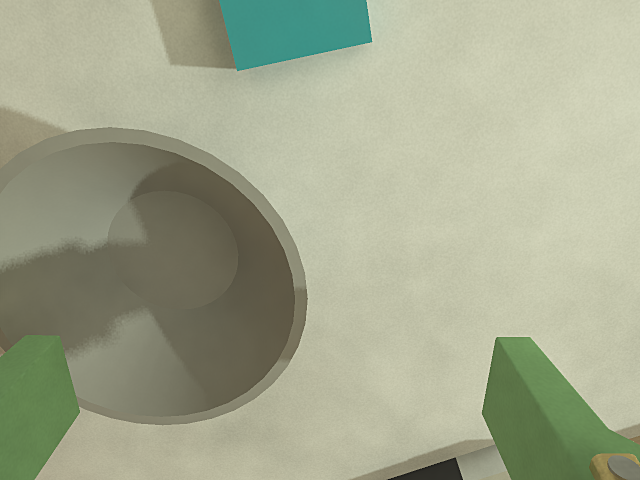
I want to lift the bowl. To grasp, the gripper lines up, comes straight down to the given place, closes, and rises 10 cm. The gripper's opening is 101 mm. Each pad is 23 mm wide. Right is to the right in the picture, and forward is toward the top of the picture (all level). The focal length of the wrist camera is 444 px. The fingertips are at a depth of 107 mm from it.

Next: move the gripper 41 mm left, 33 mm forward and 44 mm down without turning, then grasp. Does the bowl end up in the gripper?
Yes.

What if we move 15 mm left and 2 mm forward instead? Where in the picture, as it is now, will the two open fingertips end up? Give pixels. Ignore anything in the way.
(5, 368) and (426, 370)

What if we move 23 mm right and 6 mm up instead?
(156, 392) and (596, 394)

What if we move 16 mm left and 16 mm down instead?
(42, 336) and (408, 337)

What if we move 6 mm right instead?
(94, 376) and (511, 377)

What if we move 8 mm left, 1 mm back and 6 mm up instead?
(21, 395) and (459, 396)

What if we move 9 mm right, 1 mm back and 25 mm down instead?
(147, 322) and (489, 324)
